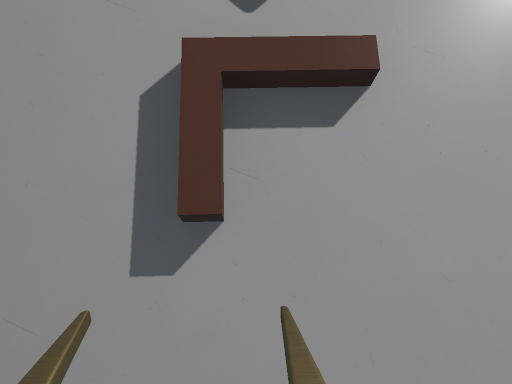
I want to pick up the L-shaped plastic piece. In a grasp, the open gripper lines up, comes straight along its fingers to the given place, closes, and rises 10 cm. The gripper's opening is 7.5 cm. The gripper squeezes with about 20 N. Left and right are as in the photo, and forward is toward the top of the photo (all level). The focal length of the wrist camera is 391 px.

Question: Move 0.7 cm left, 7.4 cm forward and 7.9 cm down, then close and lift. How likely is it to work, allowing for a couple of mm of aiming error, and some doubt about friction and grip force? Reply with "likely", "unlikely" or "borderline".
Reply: borderline

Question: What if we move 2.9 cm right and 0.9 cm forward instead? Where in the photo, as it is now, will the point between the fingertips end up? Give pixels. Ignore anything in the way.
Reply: (258, 290)

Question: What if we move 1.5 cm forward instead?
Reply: (187, 274)

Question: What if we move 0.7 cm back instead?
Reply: (185, 331)

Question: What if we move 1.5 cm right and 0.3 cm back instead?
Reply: (224, 320)
